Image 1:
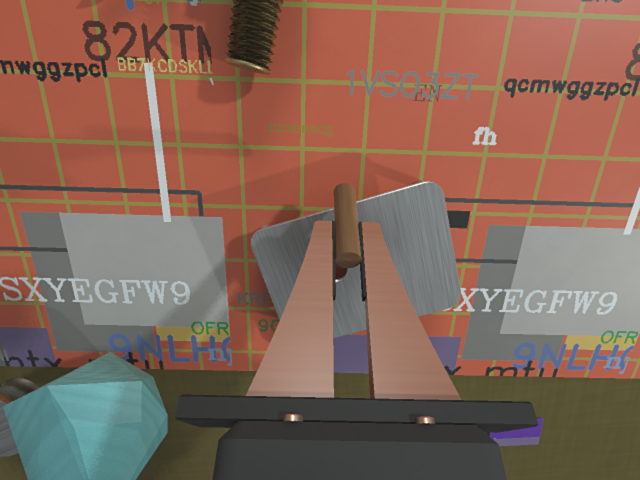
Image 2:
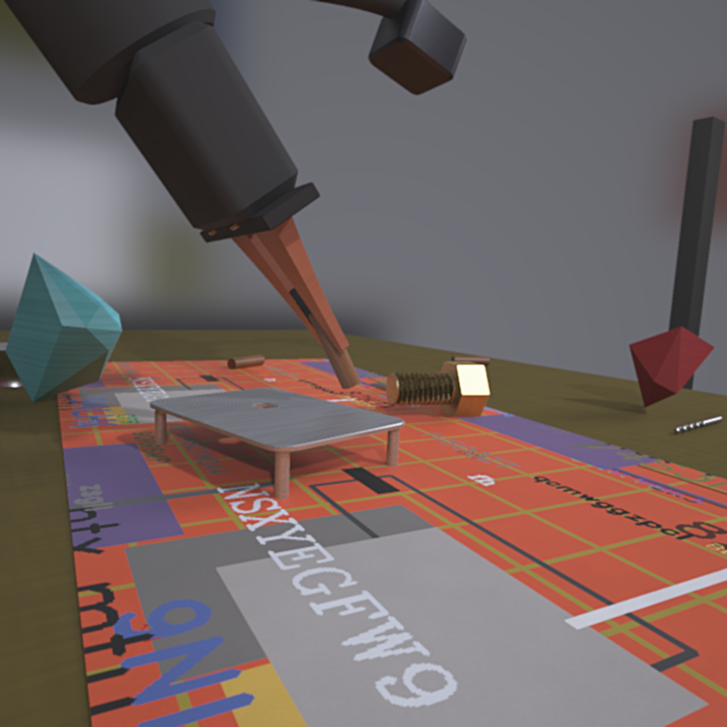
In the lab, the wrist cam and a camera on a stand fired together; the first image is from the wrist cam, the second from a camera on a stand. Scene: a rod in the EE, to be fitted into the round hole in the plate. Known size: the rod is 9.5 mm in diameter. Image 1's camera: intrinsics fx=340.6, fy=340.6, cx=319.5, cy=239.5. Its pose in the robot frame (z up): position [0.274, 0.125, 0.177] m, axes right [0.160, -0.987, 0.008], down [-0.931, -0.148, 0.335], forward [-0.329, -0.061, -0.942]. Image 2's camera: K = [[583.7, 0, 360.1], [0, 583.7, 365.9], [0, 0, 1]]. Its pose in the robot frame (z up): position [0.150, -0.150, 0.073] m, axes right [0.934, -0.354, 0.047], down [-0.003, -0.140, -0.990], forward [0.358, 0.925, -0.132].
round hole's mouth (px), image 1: (336, 270)
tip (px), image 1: (344, 191)
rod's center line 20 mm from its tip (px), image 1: (346, 223)
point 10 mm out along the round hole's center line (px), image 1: (337, 279)
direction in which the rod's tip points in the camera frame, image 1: [0.01, -0.75, 0.66]
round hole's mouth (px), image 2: (265, 405)
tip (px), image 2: (351, 383)
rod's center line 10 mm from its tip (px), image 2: (342, 365)
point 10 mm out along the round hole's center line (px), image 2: (265, 383)
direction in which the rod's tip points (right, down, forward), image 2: [0.39, 0.86, 0.34]
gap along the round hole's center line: 8.4 mm
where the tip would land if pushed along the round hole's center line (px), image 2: (350, 401)
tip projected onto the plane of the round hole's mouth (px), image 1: (343, 187)
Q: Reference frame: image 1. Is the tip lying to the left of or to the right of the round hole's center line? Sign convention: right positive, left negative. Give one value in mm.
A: 11.0
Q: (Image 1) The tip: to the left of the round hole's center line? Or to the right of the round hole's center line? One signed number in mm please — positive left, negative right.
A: -11.0
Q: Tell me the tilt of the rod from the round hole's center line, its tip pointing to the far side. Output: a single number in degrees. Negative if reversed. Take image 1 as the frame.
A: -28
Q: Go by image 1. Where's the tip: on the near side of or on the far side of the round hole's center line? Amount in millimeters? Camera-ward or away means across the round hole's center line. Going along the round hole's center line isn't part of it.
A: 40.9 mm to the near side
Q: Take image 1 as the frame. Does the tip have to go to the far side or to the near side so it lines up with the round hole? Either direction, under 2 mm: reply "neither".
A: far side
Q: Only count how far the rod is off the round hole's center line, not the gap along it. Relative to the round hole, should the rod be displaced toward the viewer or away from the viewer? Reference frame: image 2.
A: Toward the viewer
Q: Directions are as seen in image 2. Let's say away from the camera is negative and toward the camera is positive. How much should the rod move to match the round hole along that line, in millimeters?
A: +16.0 mm
